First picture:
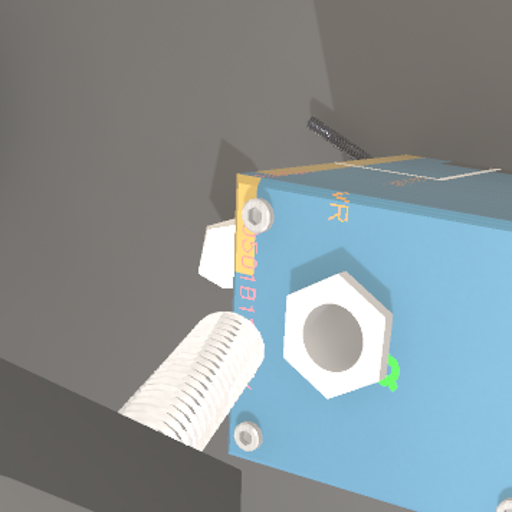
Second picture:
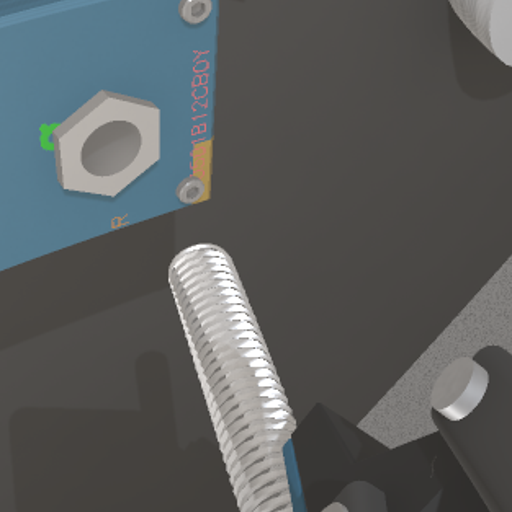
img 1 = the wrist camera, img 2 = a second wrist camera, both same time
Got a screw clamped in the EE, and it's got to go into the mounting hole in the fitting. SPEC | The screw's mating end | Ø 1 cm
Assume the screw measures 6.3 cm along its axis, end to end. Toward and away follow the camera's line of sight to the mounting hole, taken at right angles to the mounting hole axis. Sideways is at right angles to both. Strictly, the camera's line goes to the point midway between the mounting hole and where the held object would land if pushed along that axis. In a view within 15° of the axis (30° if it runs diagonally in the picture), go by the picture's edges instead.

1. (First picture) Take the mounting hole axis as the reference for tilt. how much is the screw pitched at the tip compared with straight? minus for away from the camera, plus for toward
-12°

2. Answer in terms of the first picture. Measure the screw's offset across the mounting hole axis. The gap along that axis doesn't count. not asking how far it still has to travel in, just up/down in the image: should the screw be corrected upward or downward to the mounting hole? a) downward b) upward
a

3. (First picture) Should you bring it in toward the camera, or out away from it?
Out away from it

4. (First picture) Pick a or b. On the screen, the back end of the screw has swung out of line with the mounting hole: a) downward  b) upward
a
